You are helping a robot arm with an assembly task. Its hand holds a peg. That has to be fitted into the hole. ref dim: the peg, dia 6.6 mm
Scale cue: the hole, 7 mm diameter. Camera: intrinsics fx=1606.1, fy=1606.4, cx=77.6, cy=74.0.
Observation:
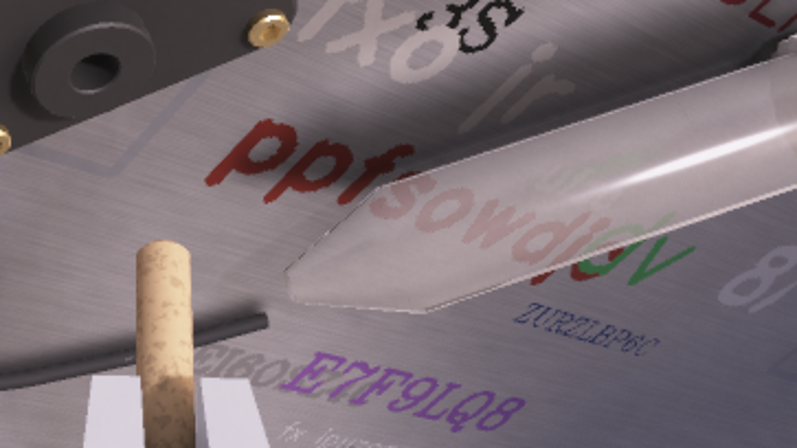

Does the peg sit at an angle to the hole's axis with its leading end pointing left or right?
right
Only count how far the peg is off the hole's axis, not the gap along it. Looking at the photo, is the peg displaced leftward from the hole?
Yes
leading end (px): (162, 250)
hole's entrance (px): (94, 73)
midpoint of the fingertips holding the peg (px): (166, 434)
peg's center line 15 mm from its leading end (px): (164, 357)
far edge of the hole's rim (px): (101, 89)
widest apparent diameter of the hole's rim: 51 px
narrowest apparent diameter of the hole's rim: 34 px
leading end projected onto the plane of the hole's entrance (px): (86, 72)
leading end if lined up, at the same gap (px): (172, 250)
